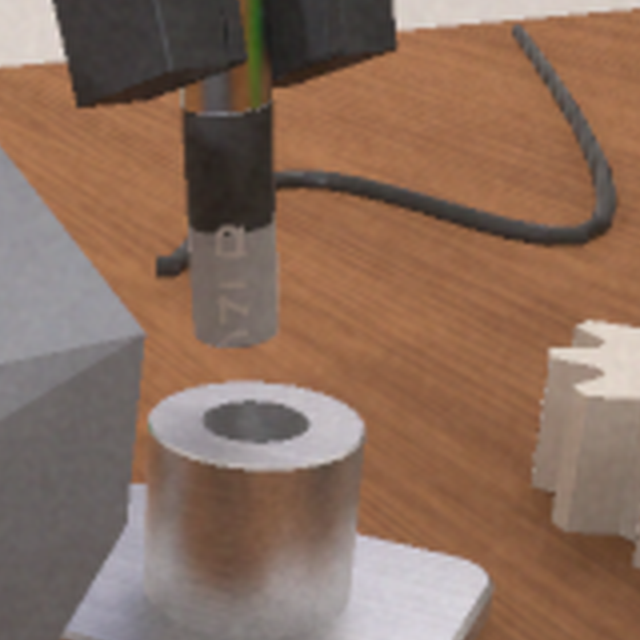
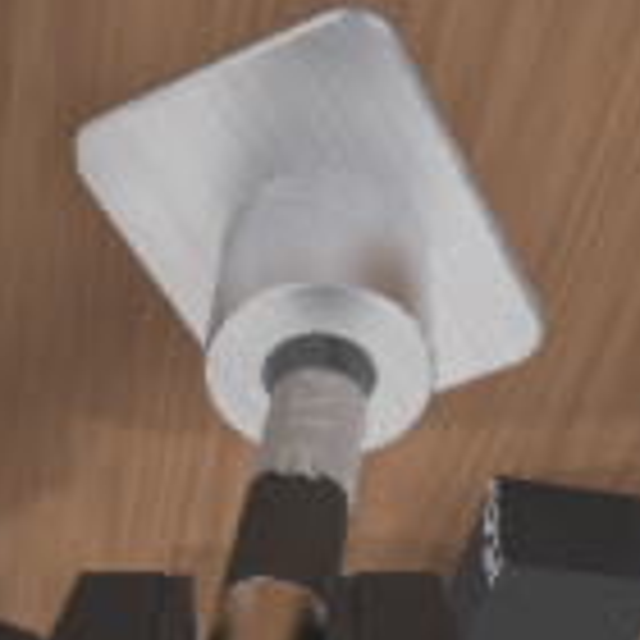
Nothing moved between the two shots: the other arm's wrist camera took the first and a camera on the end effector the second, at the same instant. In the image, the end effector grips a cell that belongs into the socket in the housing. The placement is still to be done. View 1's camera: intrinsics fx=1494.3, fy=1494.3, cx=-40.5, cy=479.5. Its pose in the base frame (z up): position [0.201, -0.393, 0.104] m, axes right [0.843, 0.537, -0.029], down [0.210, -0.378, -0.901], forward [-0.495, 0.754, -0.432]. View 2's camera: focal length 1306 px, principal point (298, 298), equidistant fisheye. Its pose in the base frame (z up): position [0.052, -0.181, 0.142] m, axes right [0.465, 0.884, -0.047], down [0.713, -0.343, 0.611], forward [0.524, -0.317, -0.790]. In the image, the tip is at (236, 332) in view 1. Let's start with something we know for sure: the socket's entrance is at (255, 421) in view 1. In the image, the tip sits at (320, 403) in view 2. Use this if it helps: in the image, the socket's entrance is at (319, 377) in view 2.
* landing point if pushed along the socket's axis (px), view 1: (232, 407)
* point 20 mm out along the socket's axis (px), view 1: (265, 267)
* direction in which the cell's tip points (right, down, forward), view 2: [0.16, -0.60, 0.78]
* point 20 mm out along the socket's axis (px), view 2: (312, 504)
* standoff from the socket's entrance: 10.1 mm
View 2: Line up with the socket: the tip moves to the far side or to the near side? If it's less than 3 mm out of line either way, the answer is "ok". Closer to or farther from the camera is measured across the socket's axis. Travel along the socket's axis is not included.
far side
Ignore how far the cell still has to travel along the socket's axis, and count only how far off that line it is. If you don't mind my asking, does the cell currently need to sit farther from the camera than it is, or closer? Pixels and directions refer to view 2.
farther
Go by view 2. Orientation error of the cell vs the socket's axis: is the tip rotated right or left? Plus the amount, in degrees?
6° right
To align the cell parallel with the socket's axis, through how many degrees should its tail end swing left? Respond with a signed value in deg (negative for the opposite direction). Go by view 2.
-6
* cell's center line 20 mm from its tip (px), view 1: (229, 178)
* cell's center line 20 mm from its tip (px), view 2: (289, 542)
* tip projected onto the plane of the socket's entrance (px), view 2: (323, 343)
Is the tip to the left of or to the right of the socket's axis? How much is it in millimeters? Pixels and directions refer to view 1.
3.0 mm left
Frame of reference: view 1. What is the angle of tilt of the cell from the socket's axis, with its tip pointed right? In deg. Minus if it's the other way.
+5
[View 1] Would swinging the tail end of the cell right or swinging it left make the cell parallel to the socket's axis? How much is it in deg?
5° right
